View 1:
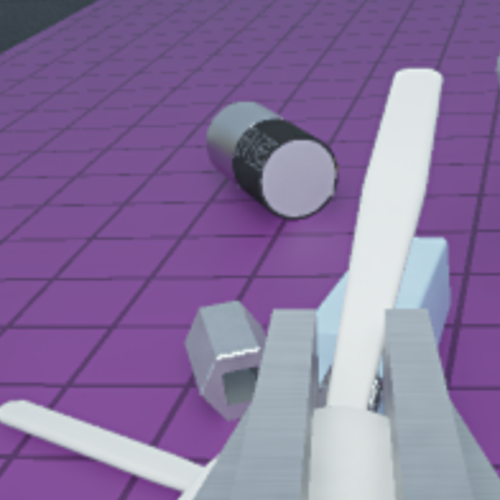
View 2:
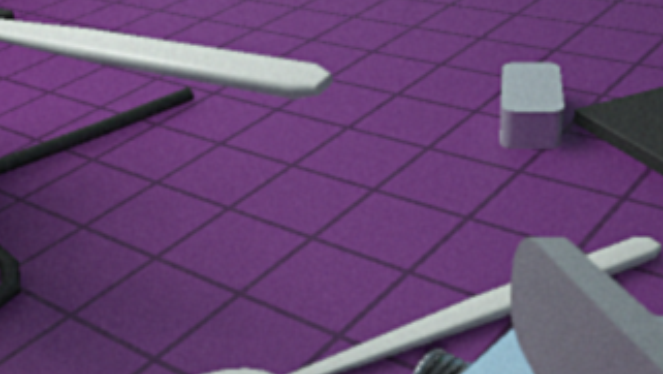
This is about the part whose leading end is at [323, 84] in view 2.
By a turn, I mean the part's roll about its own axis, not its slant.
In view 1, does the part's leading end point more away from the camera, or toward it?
away

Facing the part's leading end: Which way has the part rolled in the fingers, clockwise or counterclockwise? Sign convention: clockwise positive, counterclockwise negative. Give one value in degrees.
0

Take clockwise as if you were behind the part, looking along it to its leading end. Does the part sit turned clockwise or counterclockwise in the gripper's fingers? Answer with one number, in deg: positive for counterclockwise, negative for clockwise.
0
